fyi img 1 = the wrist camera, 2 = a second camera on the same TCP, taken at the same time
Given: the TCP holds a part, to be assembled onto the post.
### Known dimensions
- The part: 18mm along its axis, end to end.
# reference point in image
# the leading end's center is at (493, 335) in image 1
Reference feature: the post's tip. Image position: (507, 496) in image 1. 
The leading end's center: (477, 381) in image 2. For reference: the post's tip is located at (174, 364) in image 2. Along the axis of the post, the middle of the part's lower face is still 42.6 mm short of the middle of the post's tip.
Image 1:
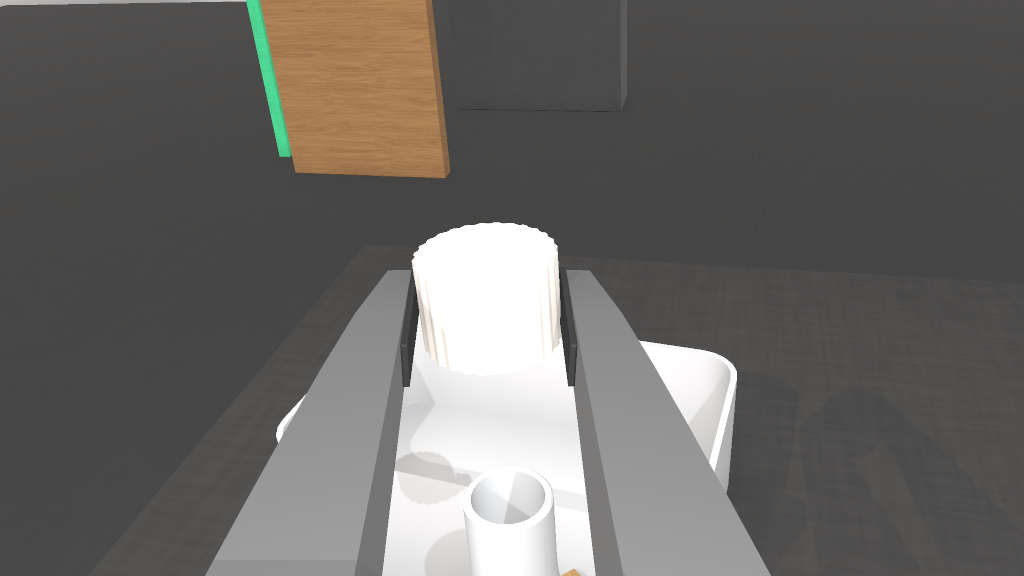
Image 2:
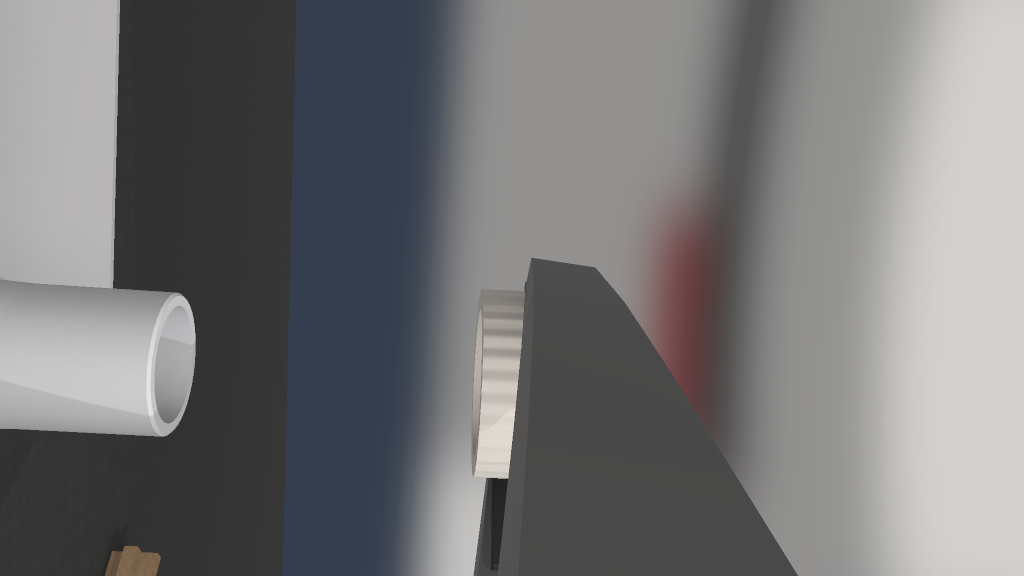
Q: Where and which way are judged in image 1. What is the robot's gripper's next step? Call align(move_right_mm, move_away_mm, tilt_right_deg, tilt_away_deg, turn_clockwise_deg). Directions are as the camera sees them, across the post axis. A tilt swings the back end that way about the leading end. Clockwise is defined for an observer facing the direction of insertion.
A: align(0.0, 0.0, 1, -1, 0)
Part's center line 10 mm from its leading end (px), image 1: (488, 290)
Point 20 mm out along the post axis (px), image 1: (501, 425)
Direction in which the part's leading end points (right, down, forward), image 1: [0.08, 0.87, 0.49]
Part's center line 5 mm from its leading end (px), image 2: (511, 383)
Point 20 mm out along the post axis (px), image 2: (318, 372)
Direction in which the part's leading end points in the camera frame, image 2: [-1.00, -0.05, -0.08]
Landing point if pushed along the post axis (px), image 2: (174, 364)
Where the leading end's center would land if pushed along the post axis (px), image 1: (507, 496)
